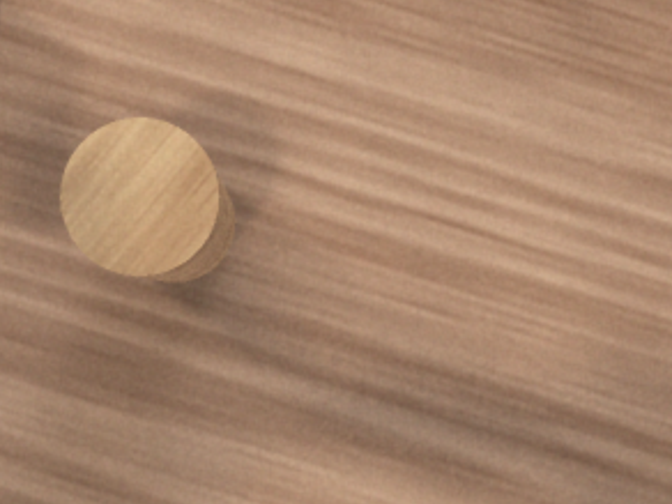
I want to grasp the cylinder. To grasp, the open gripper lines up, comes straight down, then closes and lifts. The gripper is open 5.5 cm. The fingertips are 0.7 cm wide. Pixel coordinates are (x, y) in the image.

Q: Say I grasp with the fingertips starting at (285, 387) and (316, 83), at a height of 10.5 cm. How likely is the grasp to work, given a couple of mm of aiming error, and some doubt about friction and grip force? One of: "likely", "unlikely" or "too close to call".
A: unlikely
